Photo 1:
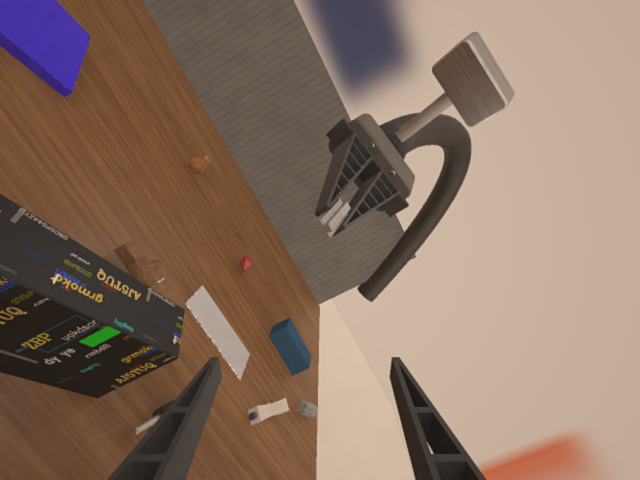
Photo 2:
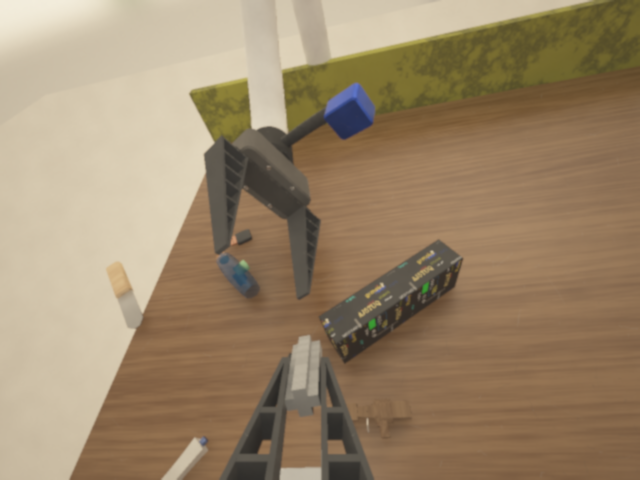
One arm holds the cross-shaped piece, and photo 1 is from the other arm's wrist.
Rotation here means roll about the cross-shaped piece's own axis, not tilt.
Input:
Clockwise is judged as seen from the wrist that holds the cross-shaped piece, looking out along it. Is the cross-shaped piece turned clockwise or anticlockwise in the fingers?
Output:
Anticlockwise

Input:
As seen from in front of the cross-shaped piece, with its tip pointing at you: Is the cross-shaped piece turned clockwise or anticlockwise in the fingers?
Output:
Clockwise

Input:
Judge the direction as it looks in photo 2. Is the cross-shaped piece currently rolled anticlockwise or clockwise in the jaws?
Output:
Anticlockwise

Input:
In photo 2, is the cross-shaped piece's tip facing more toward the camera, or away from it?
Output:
Away

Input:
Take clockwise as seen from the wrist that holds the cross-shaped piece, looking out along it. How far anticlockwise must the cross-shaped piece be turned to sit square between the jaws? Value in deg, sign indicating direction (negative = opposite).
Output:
-13
